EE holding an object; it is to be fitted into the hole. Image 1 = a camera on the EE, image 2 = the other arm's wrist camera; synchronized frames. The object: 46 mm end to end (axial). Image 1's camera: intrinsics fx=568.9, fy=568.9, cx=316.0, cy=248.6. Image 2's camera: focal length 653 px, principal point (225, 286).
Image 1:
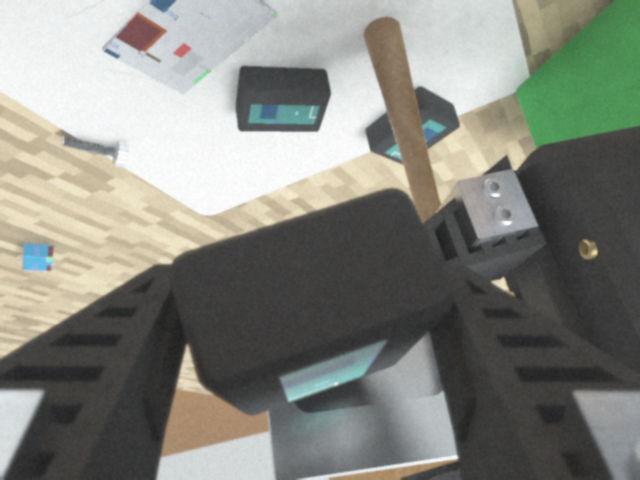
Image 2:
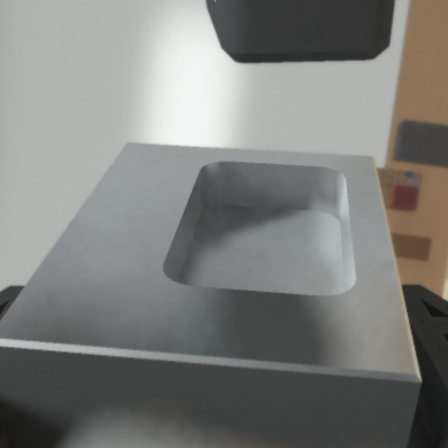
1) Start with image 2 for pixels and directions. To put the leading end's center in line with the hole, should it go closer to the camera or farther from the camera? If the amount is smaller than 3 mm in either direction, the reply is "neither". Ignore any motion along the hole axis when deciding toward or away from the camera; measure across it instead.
closer

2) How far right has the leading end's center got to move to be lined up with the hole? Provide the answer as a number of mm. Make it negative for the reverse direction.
-1.0

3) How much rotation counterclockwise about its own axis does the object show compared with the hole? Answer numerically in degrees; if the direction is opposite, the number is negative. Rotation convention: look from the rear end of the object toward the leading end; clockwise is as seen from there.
11

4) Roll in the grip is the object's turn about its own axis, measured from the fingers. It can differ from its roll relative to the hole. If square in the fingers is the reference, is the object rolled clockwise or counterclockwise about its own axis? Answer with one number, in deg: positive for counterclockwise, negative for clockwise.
19

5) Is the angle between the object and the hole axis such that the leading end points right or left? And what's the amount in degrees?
1 deg right

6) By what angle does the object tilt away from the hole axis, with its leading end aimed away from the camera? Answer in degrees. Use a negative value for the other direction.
0
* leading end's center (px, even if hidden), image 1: (309, 346)
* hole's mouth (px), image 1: (365, 357)
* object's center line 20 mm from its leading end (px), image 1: (309, 324)
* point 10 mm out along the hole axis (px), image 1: (370, 349)
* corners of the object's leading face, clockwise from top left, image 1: (224, 333), (366, 285), (395, 358), (248, 410)
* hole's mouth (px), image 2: (266, 215)
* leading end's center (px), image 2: (284, 33)
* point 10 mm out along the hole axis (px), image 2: (270, 139)
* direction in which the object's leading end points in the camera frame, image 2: [0.01, 0.85, 0.53]
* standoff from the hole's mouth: 19.5 mm
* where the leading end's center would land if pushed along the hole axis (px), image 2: (276, 176)
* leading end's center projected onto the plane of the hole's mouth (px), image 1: (309, 362)

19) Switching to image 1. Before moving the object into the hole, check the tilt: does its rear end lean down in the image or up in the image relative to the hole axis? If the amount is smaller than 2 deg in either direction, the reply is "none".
none
